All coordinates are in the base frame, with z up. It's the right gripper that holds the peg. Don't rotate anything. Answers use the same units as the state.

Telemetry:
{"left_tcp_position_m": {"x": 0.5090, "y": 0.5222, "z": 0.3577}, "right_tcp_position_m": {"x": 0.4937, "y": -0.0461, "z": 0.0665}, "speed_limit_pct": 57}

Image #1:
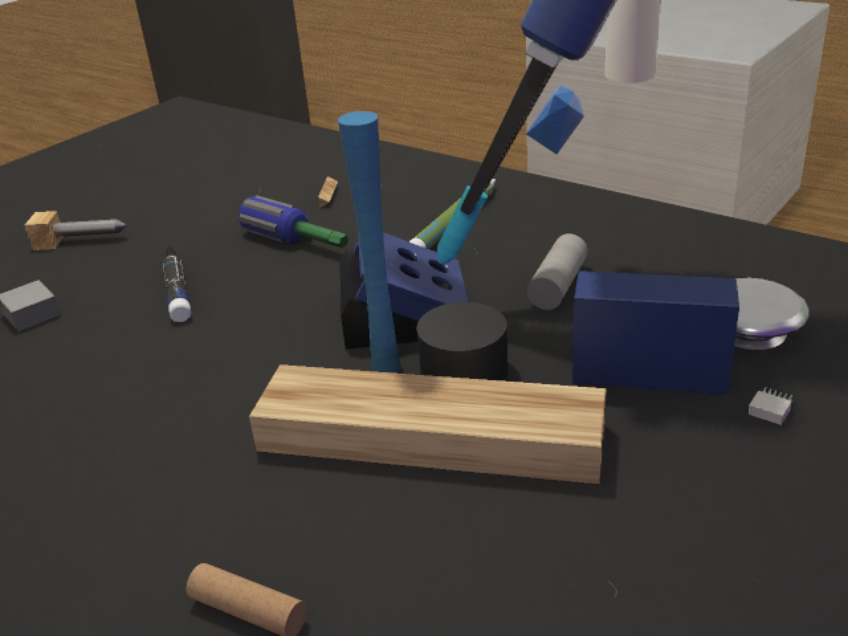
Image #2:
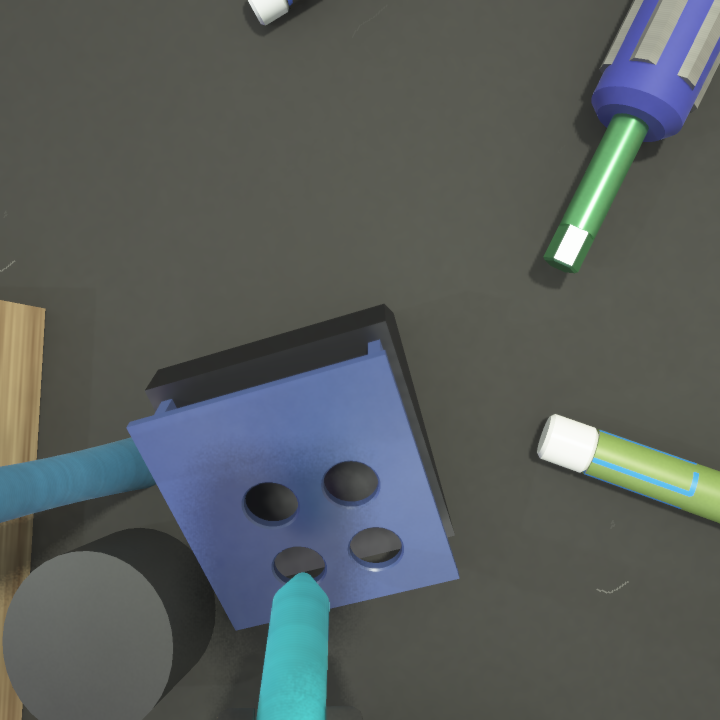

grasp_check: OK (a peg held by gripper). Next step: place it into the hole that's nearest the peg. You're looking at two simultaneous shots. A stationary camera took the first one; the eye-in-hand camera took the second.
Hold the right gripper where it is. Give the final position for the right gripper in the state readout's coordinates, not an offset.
{"x": 0.4937, "y": -0.0461, "z": 0.0665}
